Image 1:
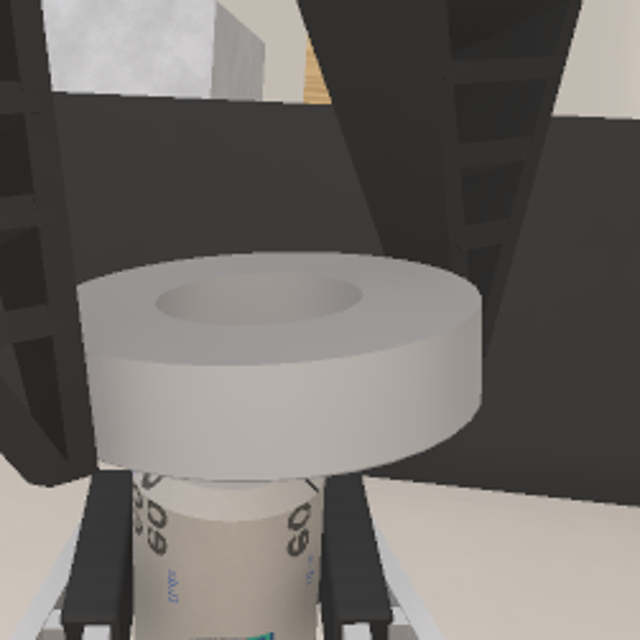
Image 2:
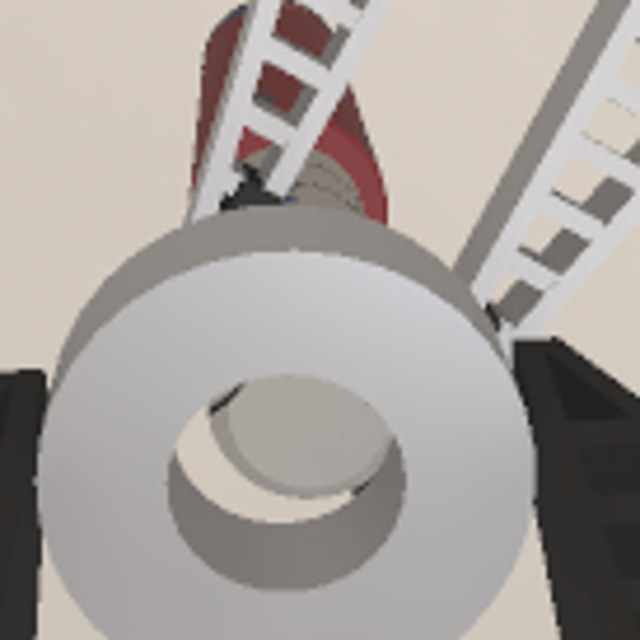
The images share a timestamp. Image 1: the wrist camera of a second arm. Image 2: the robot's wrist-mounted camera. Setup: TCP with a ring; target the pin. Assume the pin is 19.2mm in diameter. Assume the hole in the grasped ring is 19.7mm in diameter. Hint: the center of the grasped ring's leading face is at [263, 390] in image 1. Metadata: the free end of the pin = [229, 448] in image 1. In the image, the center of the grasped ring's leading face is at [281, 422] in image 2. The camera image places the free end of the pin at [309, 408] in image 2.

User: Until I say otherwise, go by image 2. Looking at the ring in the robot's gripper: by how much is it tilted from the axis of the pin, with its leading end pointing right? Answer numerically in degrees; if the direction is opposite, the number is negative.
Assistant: 0
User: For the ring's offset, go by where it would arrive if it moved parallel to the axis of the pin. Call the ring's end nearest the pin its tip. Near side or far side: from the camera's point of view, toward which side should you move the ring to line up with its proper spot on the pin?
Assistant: Far side
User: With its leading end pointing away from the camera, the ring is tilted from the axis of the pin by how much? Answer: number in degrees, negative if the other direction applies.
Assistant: -7
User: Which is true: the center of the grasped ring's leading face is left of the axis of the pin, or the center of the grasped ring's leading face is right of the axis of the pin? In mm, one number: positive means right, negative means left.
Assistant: -3
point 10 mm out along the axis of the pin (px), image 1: [231, 355]
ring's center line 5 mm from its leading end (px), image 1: [261, 340]
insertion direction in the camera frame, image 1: [-0.02, 0.96, 0.28]
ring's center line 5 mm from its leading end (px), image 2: [284, 454]
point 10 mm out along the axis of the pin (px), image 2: [315, 458]
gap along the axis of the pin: 6 mm
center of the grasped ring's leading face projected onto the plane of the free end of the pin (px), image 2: [279, 391]
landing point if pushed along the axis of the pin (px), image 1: [261, 449]
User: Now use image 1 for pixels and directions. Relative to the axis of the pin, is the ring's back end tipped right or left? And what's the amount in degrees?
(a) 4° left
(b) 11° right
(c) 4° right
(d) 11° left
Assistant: a
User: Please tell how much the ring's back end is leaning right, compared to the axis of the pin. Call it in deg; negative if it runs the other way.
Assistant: -4
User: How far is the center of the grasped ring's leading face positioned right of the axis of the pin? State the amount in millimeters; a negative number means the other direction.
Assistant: 3
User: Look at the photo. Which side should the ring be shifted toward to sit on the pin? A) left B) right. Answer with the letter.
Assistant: A
